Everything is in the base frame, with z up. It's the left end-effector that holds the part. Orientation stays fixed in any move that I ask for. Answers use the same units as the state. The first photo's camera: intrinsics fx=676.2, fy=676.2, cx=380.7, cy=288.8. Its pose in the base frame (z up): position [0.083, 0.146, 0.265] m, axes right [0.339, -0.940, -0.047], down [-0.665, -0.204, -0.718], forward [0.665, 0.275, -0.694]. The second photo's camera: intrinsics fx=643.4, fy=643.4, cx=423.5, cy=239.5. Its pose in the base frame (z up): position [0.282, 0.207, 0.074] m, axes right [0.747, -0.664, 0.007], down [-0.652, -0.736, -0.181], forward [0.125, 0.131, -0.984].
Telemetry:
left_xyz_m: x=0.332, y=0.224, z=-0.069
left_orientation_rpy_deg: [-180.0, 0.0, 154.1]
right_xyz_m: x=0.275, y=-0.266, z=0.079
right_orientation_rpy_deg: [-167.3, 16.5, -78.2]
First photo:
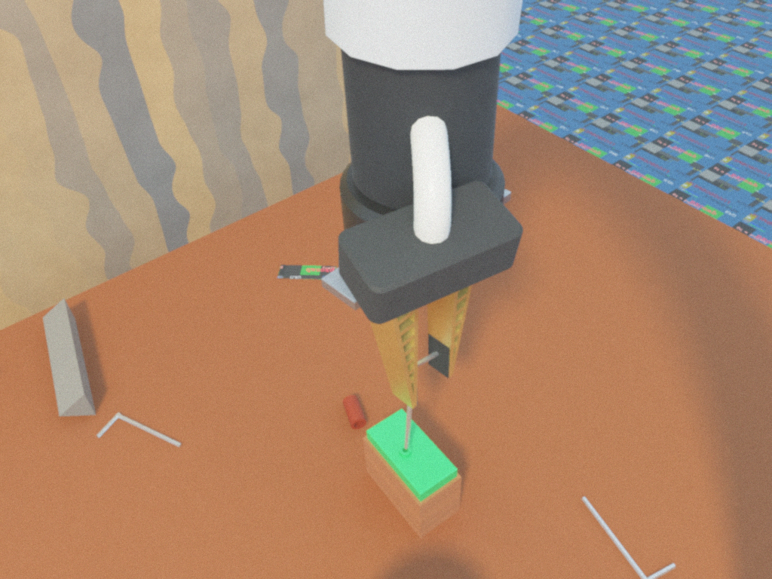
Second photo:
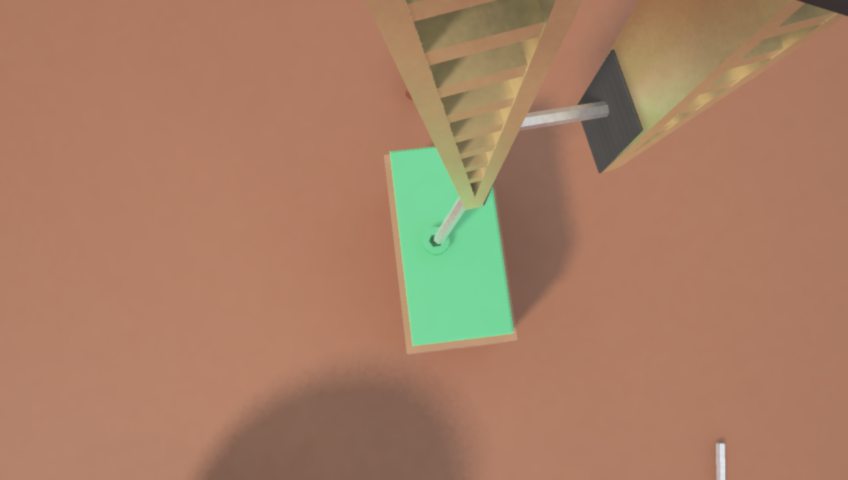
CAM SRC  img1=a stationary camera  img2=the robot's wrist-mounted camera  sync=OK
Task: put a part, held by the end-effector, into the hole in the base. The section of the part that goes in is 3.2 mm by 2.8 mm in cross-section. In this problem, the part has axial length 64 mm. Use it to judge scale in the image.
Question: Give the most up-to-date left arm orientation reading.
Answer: [-180.0, 0.0, 154.1]

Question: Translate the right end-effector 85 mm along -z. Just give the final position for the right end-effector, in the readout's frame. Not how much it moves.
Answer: x=0.275, y=-0.266, z=-0.006

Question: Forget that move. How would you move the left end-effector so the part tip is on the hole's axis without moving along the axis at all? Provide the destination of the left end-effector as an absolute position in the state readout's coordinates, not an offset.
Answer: x=0.332, y=0.225, z=-0.069
